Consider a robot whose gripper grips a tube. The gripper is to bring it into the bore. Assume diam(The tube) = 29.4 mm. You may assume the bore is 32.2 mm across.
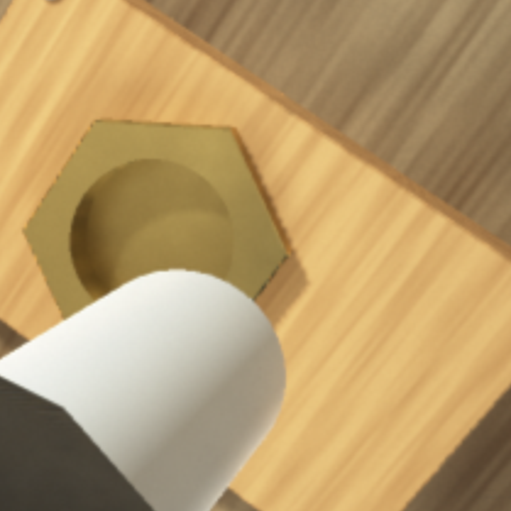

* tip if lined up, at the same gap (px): (40, 300)
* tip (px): (180, 373)

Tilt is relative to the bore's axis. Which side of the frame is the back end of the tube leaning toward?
Left

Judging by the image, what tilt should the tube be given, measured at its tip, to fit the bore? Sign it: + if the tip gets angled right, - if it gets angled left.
-4°
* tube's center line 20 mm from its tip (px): (138, 410)
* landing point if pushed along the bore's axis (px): (255, 295)
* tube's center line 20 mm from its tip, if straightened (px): (149, 404)

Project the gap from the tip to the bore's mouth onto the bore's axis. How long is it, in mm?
Can't tell exactly from nearly end-on: probably 66 to 94 mm. A look from the side would settle it.
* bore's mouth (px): (150, 242)

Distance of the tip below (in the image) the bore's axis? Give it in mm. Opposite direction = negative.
9.0

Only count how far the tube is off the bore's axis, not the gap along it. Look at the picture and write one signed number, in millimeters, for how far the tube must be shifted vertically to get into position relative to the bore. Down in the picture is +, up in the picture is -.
-9.0 mm

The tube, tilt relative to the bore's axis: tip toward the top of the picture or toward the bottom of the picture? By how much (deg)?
3° up

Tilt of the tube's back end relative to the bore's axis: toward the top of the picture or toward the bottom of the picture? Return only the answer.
down
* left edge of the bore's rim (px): (69, 239)
